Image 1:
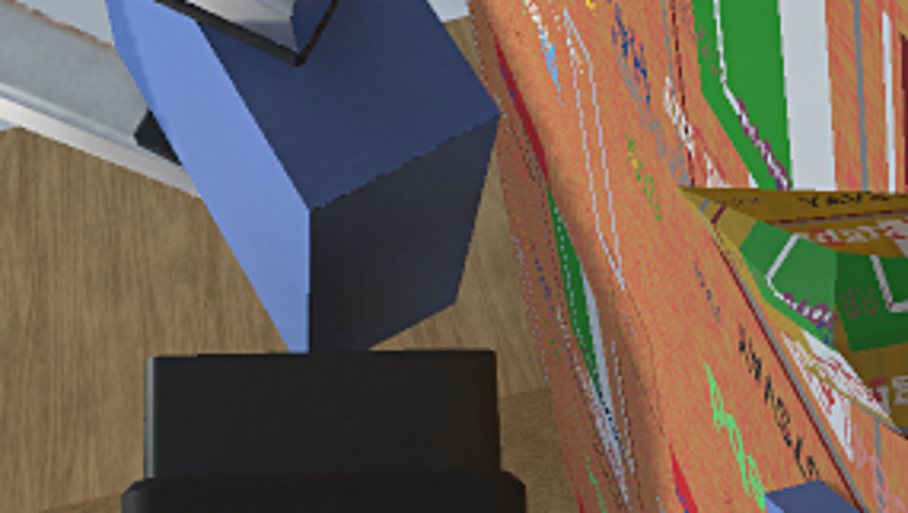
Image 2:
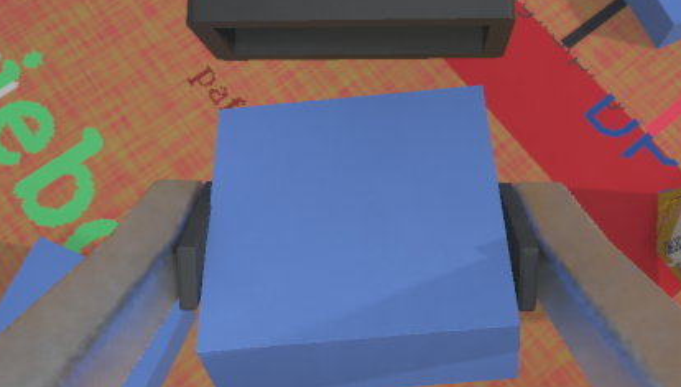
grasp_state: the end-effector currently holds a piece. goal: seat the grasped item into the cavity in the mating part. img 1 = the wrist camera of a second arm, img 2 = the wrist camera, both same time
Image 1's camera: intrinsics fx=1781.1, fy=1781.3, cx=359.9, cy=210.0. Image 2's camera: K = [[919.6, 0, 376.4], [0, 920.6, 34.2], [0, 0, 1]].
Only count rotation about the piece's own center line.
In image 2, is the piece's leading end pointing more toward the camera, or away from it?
Away
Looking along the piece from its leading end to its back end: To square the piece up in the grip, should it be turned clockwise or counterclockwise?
Counterclockwise
